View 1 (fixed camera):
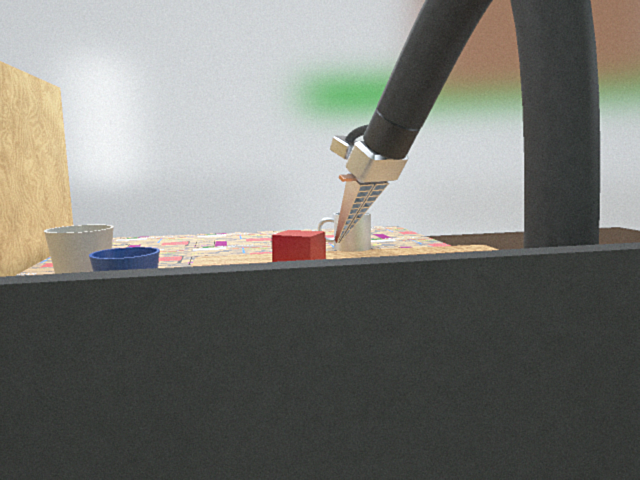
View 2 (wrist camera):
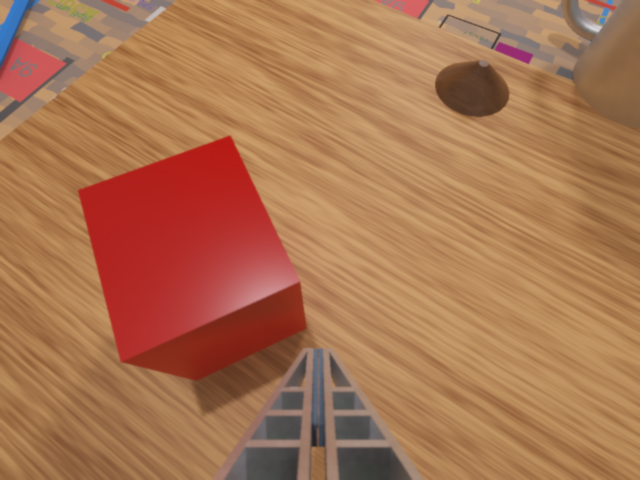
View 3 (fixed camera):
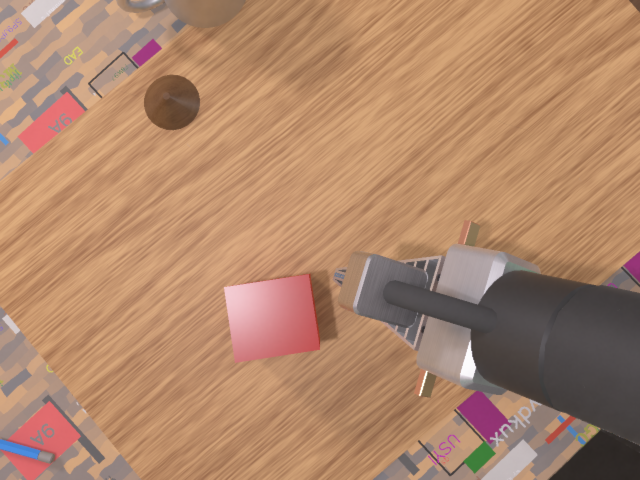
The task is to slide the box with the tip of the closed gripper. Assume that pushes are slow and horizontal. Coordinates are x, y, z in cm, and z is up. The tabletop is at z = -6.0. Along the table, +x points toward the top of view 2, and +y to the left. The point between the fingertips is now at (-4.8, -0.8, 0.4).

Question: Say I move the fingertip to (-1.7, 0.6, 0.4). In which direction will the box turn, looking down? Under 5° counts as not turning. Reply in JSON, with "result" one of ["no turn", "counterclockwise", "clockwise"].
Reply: {"result": "counterclockwise"}
